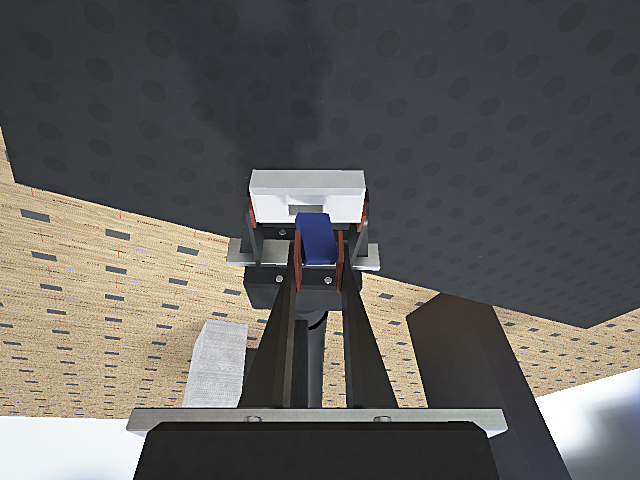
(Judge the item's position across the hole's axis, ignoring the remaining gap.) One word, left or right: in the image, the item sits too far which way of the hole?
right
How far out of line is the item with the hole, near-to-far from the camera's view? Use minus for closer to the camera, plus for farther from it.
-3 mm
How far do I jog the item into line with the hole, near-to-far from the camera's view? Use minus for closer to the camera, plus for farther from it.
+3 mm
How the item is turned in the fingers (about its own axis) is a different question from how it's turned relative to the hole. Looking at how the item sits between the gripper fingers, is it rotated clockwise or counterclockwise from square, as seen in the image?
Clockwise
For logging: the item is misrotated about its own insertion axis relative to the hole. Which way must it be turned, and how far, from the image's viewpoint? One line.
counterclockwise 17 degrees
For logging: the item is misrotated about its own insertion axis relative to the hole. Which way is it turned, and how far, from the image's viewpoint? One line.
clockwise 17 degrees
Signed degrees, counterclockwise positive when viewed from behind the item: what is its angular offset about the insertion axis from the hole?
-17
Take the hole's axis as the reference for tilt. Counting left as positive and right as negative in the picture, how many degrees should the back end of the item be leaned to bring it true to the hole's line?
11°
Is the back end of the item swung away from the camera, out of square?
Yes
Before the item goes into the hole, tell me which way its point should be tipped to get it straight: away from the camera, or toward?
Away
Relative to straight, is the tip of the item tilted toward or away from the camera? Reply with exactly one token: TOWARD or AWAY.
TOWARD
